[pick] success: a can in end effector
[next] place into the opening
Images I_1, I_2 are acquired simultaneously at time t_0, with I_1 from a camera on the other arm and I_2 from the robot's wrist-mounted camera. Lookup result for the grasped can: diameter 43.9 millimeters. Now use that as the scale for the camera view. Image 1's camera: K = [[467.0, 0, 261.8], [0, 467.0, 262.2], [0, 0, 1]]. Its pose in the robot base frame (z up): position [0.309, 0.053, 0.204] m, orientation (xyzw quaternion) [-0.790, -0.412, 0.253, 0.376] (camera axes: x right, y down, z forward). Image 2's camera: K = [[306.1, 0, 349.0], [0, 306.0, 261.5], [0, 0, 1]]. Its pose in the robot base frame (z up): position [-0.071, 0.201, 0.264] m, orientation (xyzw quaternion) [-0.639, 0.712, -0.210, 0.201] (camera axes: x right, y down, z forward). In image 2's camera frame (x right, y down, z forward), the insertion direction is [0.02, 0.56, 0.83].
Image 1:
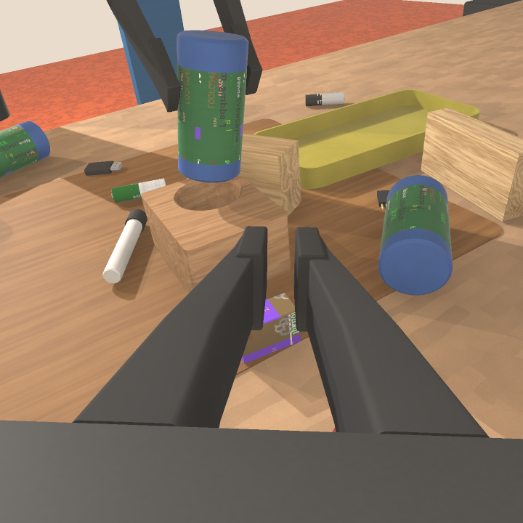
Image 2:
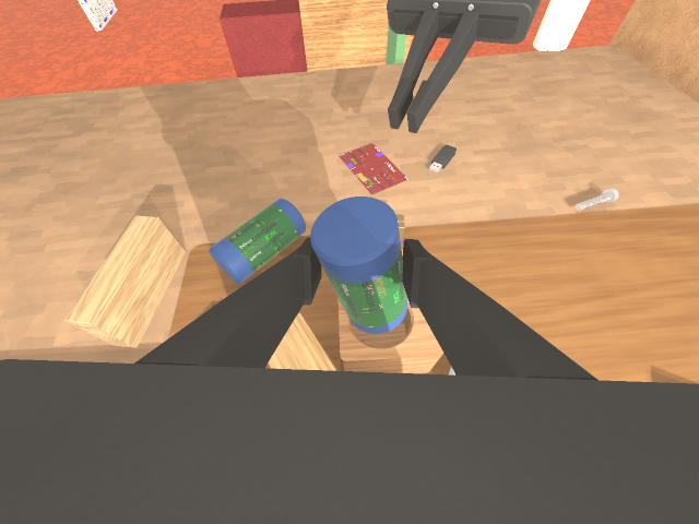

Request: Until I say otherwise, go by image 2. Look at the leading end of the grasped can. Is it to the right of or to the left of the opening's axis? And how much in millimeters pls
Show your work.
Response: Leading end at (376, 305), opening at (380, 316)
Gap along the axis ≈ 16.4 mm
Pushed straight in, it lands at (375, 315)
Its miss has a component of 4.5 px to the left
Scale that way ≈ 1.32 px/mm
Offset = 4.5 / 1.32 = 3.4 mm
=> 3.4 mm left
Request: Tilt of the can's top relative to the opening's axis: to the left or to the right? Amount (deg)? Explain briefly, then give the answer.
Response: Leading end at (376, 305)
50 mm back along its center line: (365, 268)
If it were straight, that would be at (381, 268)
The difference has a component of 16.1 px to the left
At about 1.71 px/mm, that's 16.1 / 1.71 = 9.4 mm
Its top leans asin(9.4 / 50) = 11° that way, so its leading end points to the right
=> 11° left
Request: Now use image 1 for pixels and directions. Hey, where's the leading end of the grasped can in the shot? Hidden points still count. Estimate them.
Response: (209, 171)
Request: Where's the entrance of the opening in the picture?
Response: (208, 193)
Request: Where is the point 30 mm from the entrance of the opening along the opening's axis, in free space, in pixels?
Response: (201, 154)
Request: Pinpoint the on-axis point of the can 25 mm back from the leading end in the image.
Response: (210, 137)
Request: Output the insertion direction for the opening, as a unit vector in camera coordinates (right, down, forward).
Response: [0.09, 0.80, 0.59]
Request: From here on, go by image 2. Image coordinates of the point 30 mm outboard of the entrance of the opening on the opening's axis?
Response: (383, 297)
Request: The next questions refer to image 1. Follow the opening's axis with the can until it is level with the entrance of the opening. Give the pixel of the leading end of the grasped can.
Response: (212, 192)
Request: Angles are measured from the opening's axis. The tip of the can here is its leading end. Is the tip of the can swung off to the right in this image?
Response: No.
